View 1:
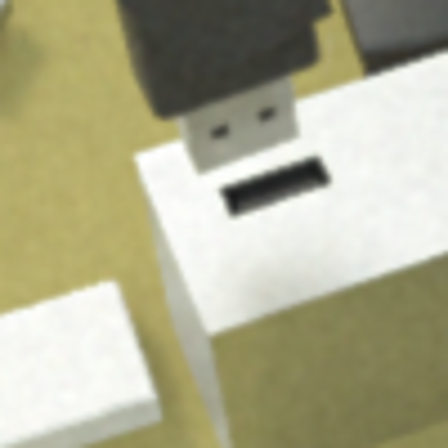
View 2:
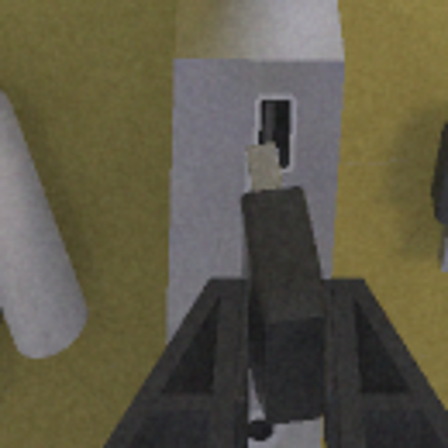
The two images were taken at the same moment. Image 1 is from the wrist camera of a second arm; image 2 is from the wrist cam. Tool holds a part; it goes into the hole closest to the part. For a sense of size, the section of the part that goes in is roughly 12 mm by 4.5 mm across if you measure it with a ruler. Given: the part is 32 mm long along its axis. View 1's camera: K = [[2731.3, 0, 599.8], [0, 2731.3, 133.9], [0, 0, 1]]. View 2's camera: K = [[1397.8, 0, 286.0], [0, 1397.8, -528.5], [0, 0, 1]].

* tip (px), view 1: [243, 144]
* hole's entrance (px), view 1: [275, 186]
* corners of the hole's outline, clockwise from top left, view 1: [216, 187], [319, 152], [334, 184], [230, 220]
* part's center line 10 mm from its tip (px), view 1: [230, 81]
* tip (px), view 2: [260, 178]
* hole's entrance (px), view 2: [274, 134]
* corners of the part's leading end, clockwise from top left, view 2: [244, 144], [275, 141], [275, 212], [244, 215]
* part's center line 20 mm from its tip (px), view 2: [280, 291]
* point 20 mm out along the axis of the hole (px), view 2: [280, 235]
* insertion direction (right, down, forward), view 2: [-0.05, -0.24, 0.97]
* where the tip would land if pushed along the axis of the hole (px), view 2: [257, 115]
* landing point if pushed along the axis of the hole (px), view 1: [254, 214]
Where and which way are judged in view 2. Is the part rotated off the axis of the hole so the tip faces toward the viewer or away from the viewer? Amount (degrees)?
0.3° toward
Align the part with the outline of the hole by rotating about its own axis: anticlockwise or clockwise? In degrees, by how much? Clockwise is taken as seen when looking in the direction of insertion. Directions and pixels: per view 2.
2.5° clockwise
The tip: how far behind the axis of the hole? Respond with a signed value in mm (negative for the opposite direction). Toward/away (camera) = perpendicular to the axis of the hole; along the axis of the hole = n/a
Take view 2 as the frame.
-4
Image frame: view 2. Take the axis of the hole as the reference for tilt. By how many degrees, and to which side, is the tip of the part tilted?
5.8° to the left
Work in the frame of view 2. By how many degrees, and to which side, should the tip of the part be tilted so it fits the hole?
5.8° to the right
